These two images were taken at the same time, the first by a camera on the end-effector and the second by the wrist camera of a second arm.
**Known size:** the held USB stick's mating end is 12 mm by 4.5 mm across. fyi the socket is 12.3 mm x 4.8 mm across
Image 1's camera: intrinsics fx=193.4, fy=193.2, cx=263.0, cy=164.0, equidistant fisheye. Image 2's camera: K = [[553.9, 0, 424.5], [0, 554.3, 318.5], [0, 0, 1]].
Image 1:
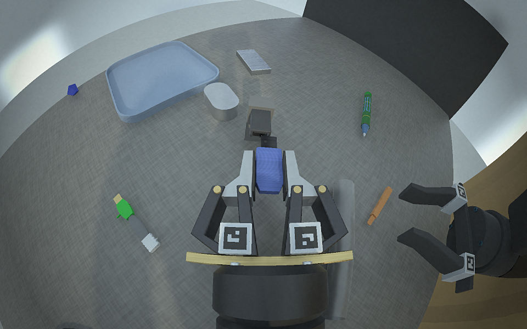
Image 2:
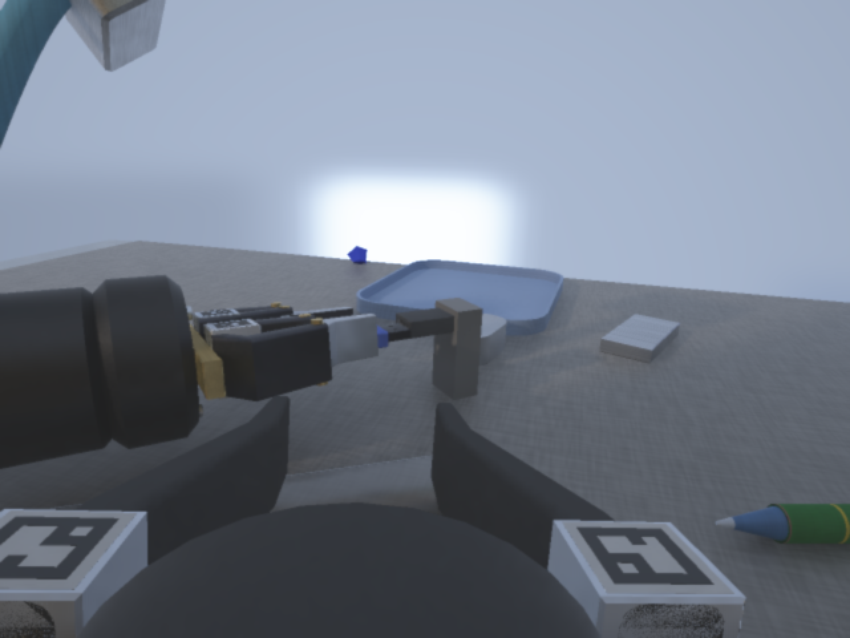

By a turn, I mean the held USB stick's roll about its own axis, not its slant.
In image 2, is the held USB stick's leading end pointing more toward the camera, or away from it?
Away
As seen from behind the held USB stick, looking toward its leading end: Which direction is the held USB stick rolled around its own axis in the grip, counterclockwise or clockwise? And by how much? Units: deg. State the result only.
7 degrees clockwise
